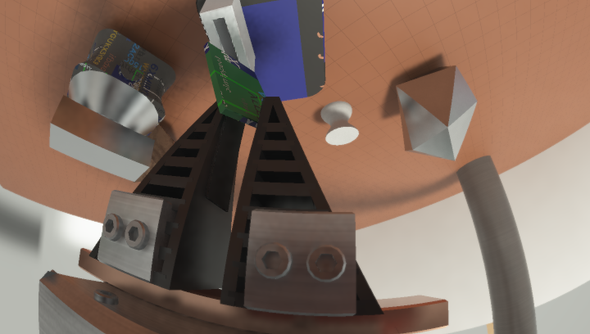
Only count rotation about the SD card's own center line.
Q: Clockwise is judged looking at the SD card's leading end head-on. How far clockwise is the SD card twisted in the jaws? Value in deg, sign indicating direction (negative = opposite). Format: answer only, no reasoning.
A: 29
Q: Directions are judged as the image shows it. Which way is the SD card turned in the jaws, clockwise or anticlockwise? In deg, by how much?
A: anticlockwise, 29°
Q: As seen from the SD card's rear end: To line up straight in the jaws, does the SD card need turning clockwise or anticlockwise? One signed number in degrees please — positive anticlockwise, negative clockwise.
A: -29
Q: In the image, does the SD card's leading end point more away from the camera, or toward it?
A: away
